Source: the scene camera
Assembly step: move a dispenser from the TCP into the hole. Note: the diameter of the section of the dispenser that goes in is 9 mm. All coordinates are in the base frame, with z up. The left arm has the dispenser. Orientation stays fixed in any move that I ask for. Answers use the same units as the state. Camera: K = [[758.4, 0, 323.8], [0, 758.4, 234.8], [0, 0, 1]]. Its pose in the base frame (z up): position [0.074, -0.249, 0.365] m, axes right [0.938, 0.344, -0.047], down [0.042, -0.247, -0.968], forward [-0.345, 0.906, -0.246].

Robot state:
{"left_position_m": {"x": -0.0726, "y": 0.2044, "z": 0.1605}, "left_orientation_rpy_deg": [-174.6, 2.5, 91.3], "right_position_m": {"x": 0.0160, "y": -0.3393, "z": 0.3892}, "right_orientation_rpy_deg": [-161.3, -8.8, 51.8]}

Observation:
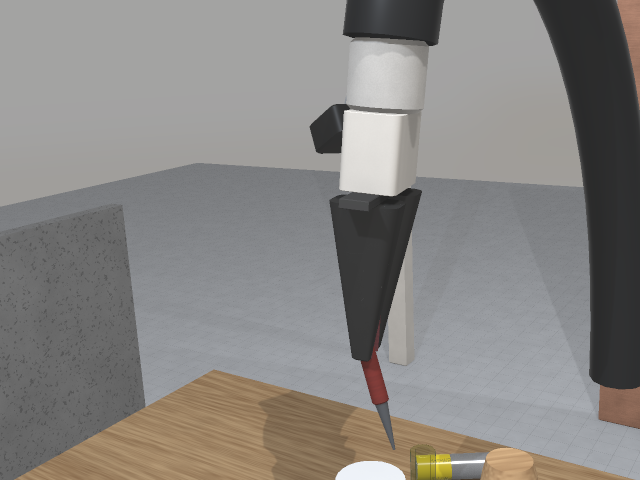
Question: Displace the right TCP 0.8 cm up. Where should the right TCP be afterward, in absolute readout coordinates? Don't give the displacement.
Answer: {"x": 0.0160, "y": -0.3393, "z": 0.3972}
